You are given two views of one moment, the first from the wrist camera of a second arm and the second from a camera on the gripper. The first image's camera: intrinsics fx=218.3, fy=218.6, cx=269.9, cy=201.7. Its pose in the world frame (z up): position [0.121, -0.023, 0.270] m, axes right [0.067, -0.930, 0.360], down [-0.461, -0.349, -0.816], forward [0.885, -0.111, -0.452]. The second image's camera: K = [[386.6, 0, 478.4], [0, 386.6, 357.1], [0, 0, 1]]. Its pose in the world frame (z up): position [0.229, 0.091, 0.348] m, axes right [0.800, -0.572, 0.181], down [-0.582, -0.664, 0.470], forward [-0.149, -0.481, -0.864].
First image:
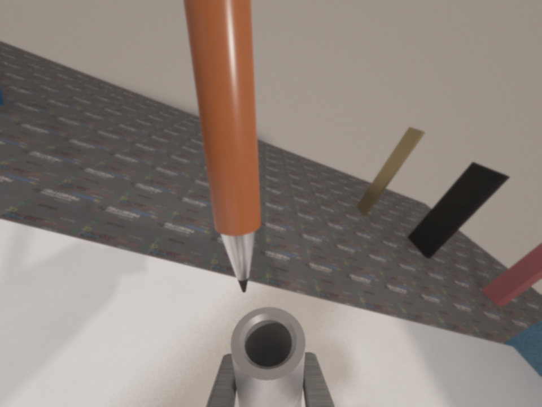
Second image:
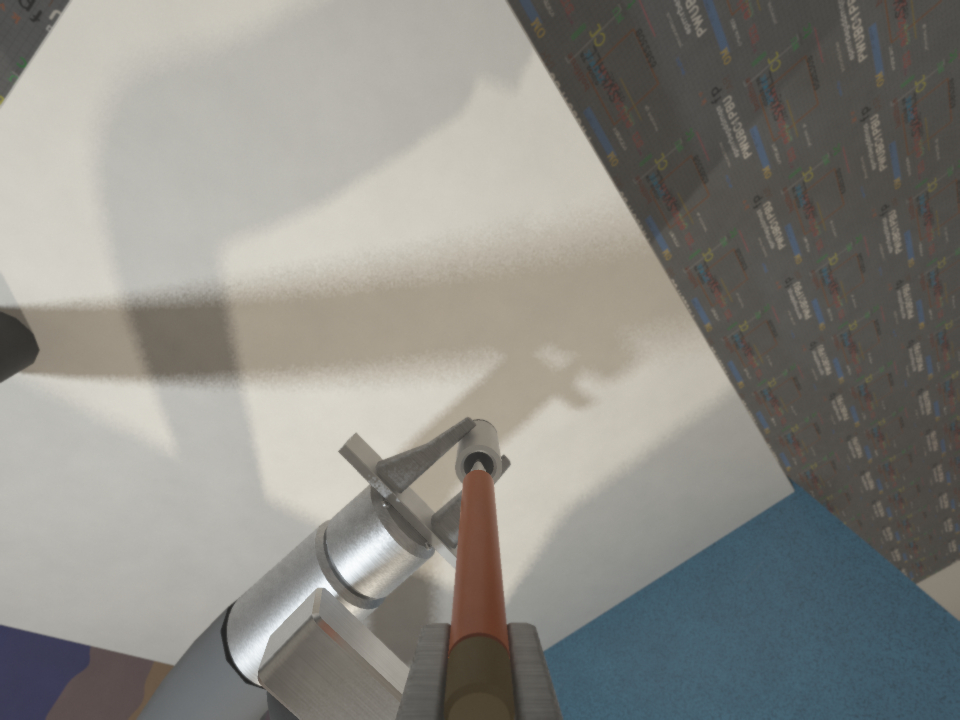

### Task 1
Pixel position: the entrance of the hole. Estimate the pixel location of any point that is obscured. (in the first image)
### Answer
(268,337)
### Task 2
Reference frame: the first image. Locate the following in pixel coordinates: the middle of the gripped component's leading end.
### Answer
(244,291)
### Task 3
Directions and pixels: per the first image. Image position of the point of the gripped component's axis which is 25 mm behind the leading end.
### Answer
(238,226)
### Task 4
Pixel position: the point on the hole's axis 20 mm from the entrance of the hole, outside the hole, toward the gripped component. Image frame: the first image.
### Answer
(266,293)
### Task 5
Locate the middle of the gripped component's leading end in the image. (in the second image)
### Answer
(478,460)
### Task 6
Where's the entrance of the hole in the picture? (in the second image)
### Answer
(478,467)
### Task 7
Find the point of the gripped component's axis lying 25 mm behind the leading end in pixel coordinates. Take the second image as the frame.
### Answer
(478,483)
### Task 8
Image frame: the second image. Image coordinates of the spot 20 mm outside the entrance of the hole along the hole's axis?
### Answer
(478,484)
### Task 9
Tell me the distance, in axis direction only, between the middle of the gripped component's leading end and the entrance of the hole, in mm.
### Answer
14.5
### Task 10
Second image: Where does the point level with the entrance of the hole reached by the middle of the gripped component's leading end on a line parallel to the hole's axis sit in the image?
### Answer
(478,449)
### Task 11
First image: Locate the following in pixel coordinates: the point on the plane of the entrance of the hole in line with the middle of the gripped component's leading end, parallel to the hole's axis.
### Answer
(246,321)
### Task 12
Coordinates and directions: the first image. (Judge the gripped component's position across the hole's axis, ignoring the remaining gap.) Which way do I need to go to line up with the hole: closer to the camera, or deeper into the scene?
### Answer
Closer to the camera.
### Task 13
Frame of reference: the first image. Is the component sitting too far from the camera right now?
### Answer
Yes
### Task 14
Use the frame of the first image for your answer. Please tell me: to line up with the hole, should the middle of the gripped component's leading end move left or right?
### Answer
right
